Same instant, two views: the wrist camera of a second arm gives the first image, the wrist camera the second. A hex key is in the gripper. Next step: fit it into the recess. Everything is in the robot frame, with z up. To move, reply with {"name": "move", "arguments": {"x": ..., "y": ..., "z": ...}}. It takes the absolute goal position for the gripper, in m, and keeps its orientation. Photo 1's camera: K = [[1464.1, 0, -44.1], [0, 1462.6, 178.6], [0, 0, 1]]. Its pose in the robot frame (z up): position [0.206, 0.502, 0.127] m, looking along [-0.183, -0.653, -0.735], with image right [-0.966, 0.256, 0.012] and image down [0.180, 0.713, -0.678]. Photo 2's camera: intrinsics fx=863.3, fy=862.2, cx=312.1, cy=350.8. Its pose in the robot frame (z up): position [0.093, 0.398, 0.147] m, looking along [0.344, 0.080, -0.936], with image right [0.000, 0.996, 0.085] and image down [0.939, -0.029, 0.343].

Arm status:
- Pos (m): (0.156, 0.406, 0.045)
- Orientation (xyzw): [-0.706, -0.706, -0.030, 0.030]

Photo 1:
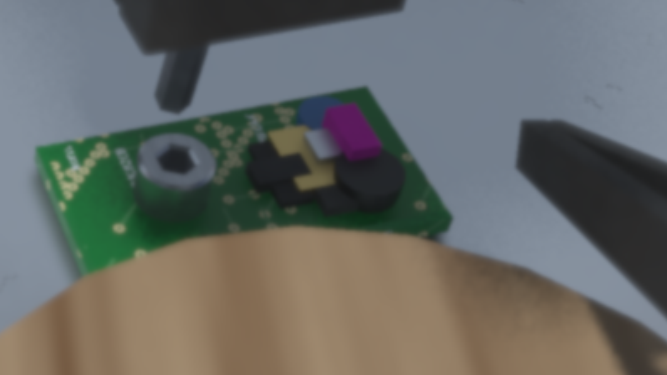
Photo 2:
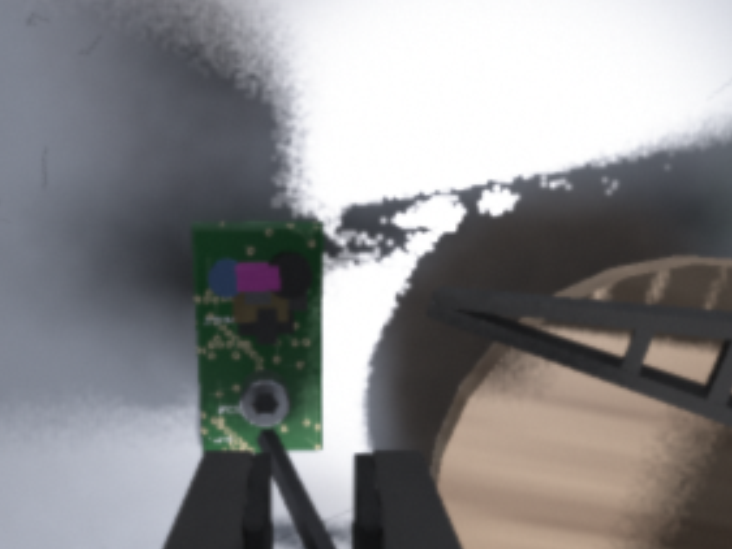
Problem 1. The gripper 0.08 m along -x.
{"name": "move", "arguments": {"x": 0.076, "y": 0.406, "z": 0.045}}
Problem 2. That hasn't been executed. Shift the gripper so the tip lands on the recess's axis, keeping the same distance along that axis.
{"name": "move", "arguments": {"x": 0.154, "y": 0.406, "z": 0.045}}
